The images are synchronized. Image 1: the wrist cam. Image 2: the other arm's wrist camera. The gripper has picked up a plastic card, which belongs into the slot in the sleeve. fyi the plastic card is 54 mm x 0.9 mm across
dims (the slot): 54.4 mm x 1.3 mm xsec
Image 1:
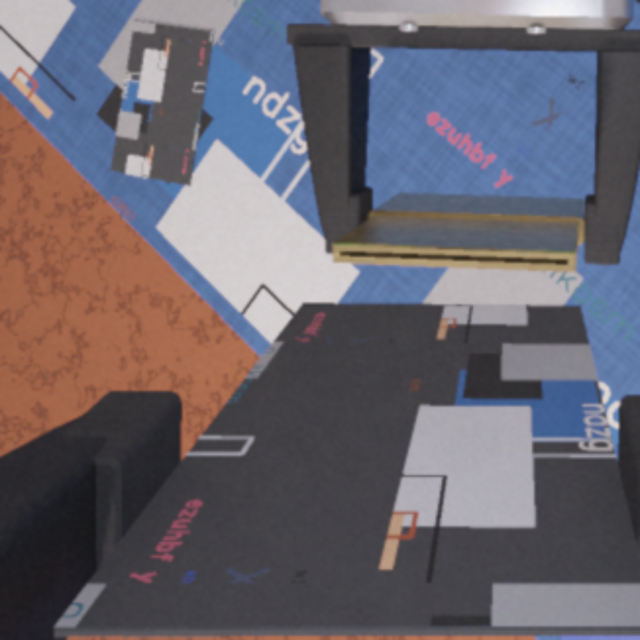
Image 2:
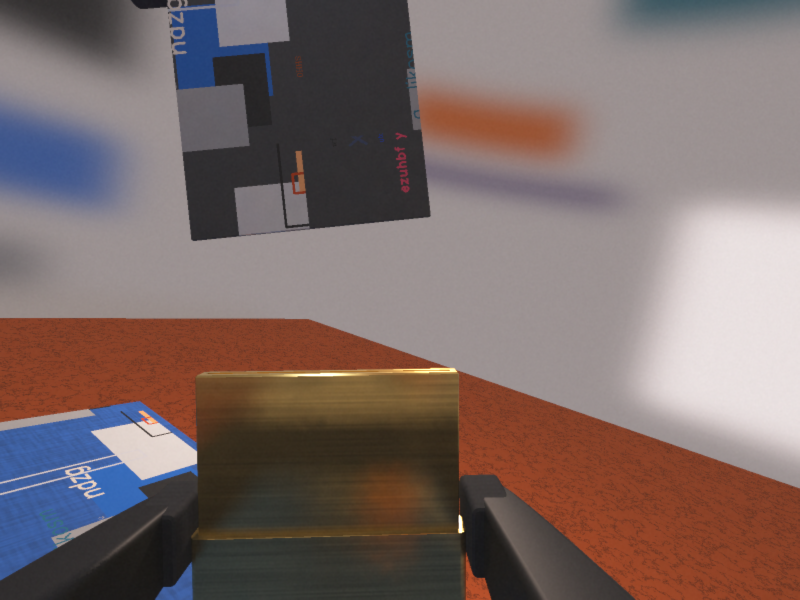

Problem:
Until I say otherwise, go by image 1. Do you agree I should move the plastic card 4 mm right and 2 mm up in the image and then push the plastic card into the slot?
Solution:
No. That move goes the wrong way. Swing the plastic card's tail end 6° left and 3° up in the image, pivoting on its tip. Shift the plastic card 4 mm left and 2 mm up in the image. Then slide it straight in.
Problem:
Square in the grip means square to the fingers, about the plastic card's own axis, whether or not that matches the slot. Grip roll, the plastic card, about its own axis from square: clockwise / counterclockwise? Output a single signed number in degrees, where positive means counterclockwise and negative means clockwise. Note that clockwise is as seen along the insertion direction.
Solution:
0
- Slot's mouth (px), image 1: (452, 257)
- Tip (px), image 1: (442, 305)
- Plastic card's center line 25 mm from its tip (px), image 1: (428, 357)
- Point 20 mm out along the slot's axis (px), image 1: (436, 280)
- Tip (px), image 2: (312, 228)
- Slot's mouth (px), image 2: (329, 371)
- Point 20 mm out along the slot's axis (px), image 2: (328, 283)
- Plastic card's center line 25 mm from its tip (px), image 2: (301, 119)
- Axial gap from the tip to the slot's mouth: 32 mm
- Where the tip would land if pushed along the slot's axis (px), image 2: (314, 370)
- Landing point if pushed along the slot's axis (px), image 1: (468, 265)
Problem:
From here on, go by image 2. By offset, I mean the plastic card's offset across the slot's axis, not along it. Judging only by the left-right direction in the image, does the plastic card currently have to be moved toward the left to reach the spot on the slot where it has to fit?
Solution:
No
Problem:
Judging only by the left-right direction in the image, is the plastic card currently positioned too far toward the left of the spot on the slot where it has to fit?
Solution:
Yes
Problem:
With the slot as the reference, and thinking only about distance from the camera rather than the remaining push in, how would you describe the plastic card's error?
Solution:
Further from the camera than the target
